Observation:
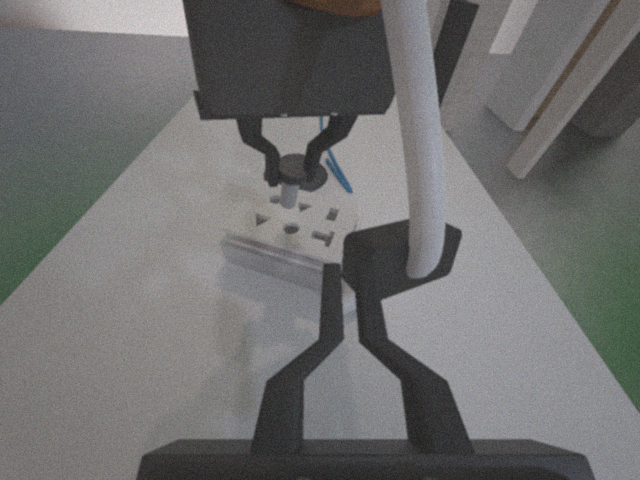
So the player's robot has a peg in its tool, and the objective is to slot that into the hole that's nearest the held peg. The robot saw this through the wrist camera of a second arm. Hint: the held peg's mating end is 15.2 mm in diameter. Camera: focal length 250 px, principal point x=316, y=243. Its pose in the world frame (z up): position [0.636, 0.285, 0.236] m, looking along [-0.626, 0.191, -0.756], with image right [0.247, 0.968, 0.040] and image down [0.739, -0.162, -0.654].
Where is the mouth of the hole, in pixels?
x=290, y=227
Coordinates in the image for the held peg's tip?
x=287, y=204
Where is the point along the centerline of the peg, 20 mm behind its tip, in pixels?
x=290, y=188
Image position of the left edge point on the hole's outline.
x=283, y=228
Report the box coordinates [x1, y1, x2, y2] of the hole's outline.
[283, 222, 298, 233]
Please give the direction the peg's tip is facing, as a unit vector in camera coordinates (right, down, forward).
[-0.20, 0.56, 0.81]
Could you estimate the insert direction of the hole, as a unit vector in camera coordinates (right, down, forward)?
[-0.04, 0.65, 0.76]
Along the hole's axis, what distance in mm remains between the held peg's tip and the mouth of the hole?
26.4 mm
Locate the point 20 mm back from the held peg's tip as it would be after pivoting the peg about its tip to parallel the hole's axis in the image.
x=286, y=186
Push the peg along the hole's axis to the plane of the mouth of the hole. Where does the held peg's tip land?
x=288, y=224
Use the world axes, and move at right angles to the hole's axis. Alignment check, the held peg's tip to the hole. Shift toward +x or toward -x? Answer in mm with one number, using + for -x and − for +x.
-5.6
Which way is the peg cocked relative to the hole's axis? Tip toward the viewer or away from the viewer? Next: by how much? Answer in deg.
7° away
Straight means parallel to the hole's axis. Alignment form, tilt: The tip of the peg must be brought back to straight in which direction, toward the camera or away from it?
The tip must be brought back 7° toward the camera.
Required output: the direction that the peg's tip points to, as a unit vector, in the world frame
[-0.14, -0.13, -0.98]
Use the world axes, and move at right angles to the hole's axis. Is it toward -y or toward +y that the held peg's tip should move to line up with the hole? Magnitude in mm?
1.2 mm +y
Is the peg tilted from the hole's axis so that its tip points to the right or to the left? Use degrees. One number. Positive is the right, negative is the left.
-8
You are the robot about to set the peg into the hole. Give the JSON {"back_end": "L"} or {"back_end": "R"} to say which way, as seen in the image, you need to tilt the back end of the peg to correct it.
{"back_end": "L"}
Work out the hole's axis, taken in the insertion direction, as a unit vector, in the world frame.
[0.00, 0.00, -1.00]
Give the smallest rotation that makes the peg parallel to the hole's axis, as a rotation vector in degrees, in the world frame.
[7, -8, 0]
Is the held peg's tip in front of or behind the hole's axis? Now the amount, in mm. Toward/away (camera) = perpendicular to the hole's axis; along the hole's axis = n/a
5.4 mm behind
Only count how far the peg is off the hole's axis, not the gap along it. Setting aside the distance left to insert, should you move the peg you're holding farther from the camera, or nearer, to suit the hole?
Nearer
